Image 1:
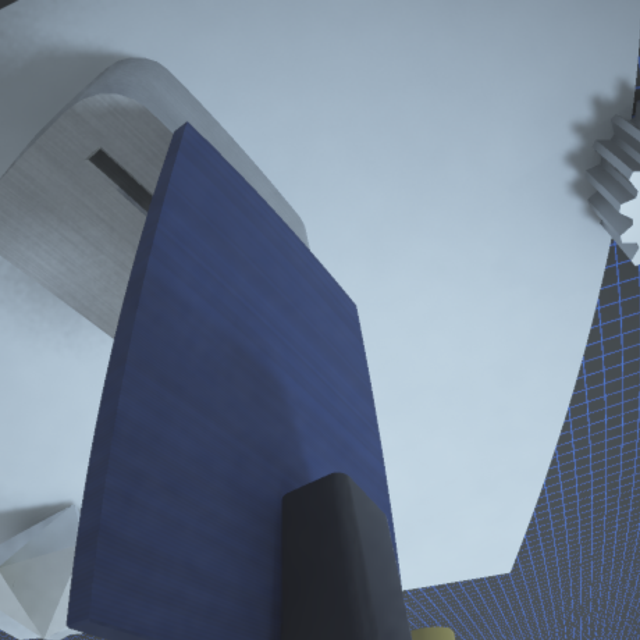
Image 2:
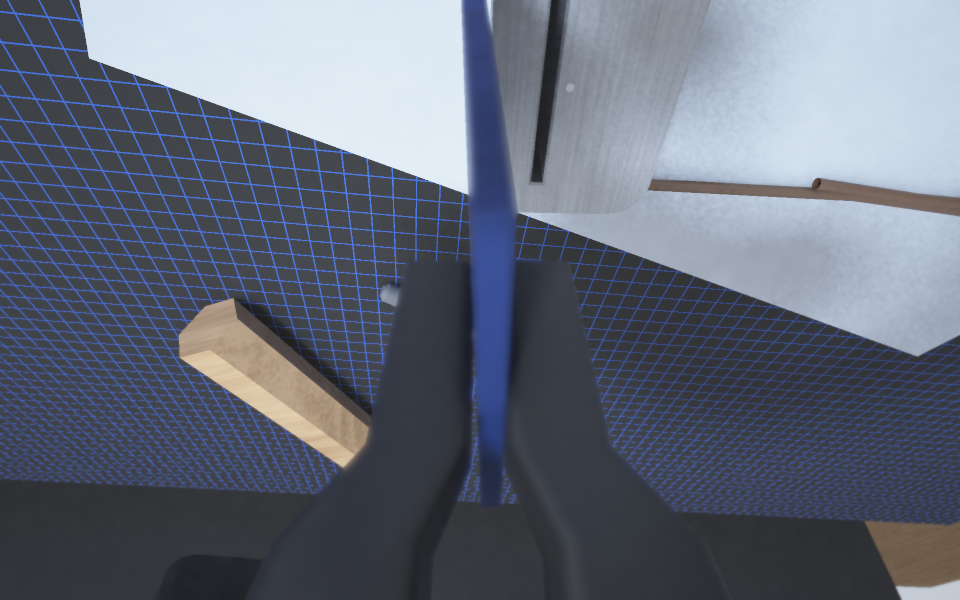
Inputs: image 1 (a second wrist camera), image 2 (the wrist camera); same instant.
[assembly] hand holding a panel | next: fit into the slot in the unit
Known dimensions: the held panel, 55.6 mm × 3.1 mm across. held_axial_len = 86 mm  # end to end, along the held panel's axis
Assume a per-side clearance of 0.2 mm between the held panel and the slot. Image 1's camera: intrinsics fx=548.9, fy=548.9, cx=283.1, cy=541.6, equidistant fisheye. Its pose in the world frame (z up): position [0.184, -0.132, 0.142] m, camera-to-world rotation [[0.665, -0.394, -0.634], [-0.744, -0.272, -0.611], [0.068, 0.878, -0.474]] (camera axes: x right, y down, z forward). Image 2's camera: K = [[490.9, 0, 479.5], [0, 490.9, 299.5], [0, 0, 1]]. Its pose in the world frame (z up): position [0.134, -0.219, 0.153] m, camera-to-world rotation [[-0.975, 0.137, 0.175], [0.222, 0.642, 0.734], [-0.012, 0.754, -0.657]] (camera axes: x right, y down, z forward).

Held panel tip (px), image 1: (277, 223)
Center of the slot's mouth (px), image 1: (188, 241)
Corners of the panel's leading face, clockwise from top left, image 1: (174, 130), (187, 120), (356, 304), (344, 310)
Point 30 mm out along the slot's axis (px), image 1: (178, 328)
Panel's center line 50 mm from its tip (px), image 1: (287, 416)
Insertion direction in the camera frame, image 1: [-0.07, -0.88, 0.47]
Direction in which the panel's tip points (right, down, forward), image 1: [-0.04, -0.90, 0.44]
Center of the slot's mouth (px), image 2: (548, 86)
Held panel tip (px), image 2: (470, 73)
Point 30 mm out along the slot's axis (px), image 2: (560, 156)
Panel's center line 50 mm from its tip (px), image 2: (479, 212)
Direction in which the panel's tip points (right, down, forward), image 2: [-0.04, -0.74, 0.67]
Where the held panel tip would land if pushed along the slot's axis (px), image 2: (471, 62)
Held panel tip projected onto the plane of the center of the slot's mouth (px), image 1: (275, 211)

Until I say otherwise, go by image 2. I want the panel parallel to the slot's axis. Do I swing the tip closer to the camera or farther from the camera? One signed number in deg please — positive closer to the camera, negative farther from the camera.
1

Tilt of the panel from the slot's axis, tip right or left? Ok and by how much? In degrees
Left, 3 deg

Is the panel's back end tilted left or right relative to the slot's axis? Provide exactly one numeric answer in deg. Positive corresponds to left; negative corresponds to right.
-3

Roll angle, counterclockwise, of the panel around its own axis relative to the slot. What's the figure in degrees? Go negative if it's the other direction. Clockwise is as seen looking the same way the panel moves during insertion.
2

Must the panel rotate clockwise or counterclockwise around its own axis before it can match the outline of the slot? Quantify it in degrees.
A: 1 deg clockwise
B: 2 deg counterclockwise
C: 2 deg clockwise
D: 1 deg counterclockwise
C

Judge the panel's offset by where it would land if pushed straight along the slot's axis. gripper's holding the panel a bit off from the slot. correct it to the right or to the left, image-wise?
to the right

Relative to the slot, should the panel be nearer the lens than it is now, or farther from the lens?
Farther

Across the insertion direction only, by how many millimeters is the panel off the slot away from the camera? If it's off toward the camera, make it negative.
-8 mm

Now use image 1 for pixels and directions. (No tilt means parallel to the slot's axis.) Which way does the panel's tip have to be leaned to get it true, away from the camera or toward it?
Away

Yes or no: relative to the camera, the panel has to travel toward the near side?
No

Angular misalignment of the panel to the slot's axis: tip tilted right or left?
Right
